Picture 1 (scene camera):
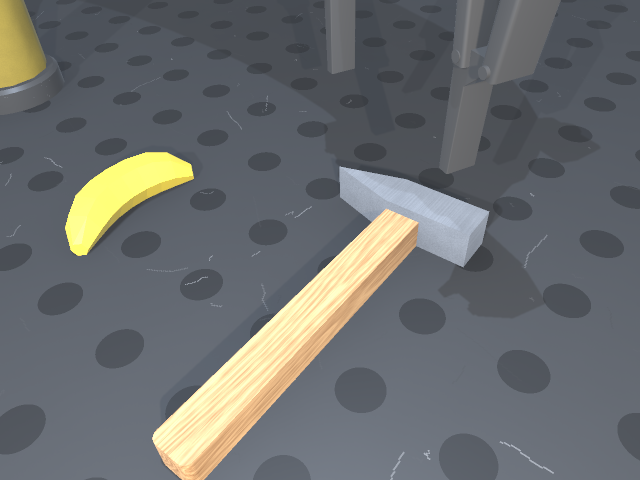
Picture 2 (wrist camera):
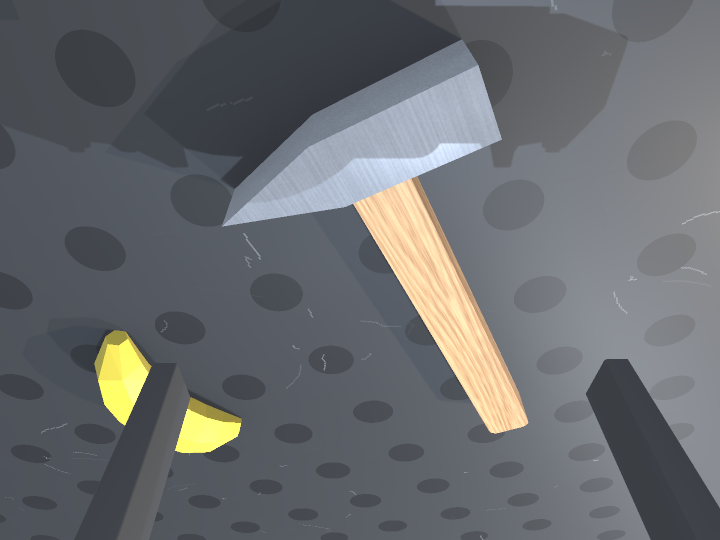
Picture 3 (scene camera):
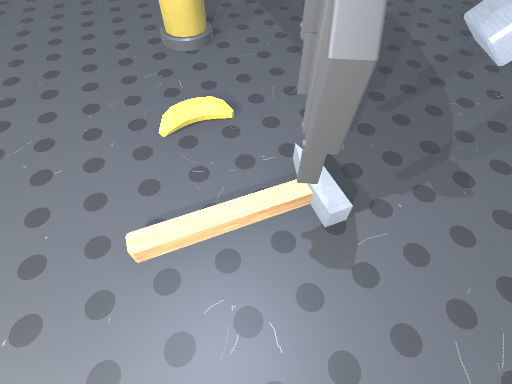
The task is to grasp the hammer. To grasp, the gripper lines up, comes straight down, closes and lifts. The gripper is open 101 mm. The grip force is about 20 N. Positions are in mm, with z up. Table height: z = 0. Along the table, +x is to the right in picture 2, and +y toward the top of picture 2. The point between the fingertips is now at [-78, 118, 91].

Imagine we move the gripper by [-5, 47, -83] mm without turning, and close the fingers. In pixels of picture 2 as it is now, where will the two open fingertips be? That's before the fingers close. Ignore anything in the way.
[201, 66] and [524, 67]

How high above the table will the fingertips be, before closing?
7 mm

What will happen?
It slips out as the fingers close.
